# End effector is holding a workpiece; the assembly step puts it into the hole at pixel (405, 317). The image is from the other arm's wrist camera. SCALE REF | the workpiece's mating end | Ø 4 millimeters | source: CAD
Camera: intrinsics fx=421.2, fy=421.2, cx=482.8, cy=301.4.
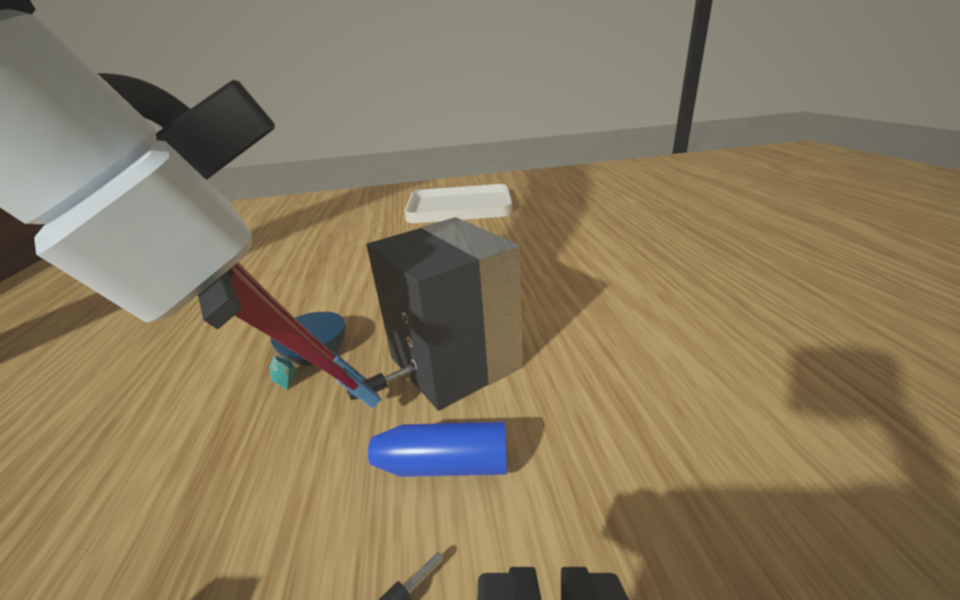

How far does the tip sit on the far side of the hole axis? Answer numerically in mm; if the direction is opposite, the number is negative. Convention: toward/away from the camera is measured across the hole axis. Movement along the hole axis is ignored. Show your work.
Tip at x=412, y=367, hole at x=405, y=317
Gap along the axis ≈ 1.7 mm
Pushed straight in, it lands at x=415, y=366
Its miss has a component of 9.8 px away from the camera
Scale that way ≈ 0.51 px/mm
Offset = 9.8 / 0.51 = 19.2 mm
So: 19.2
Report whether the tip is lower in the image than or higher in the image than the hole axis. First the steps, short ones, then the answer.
Tip at x=412, y=367, hole at x=405, y=317
Gap along the axis ≈ 1.7 mm
Pushed straight in, it lands at x=415, y=366
Its miss has a component of 48.6 px down in the image
Scale that way ≈ 1.73 px/mm
Offset = 48.6 / 1.73 = 28.1 mm
So: lower
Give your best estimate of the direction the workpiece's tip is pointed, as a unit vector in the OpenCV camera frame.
[0.83, -0.33, 0.45]
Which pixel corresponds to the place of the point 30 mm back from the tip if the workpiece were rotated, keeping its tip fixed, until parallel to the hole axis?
x=364, y=389
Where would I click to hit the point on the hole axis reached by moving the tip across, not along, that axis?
x=402, y=318
